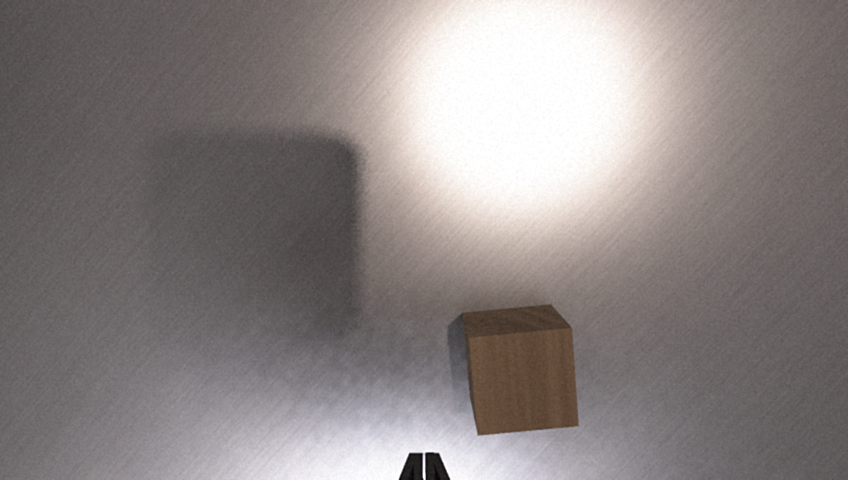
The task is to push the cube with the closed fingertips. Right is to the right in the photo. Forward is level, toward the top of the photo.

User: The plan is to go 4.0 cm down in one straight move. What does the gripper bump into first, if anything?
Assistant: The table
